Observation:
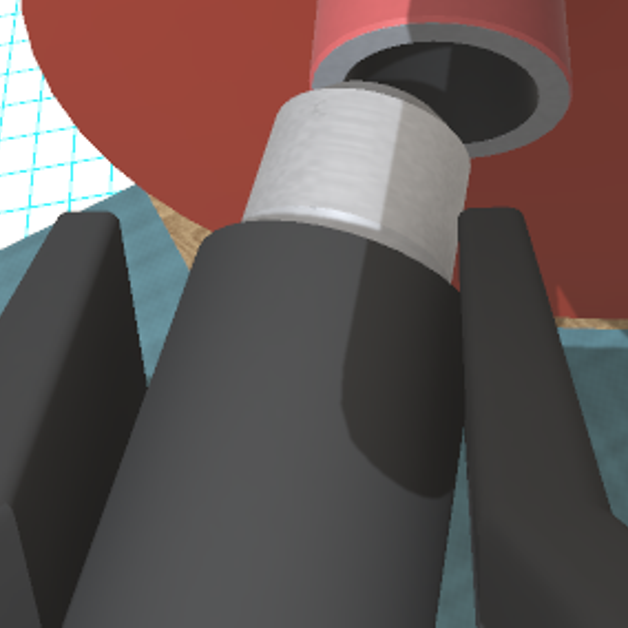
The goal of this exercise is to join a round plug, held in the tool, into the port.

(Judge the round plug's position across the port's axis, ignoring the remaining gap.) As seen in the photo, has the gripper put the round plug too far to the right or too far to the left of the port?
It has put it too far to the left.

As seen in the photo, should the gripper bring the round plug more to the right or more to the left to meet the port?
It should bring it more to the right.

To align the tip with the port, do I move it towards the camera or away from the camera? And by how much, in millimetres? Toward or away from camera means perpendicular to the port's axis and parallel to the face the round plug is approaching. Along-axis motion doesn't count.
towards, 0.6 mm

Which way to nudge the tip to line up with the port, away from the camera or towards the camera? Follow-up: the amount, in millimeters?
towards, 0.6 mm

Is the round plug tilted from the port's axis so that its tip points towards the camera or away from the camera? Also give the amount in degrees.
away, 3°

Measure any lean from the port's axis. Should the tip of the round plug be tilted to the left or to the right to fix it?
The tip should be tilted to the left.

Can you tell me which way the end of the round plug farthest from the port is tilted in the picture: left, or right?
Left
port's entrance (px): [439, 96]
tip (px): [377, 122]
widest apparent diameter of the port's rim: 197 px
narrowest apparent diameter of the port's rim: 103 px
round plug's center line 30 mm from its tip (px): [265, 570]
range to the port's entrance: 8.4 cm
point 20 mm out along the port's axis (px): [437, 367]
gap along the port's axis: 2.3 mm
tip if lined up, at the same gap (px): [439, 122]
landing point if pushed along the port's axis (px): [378, 97]
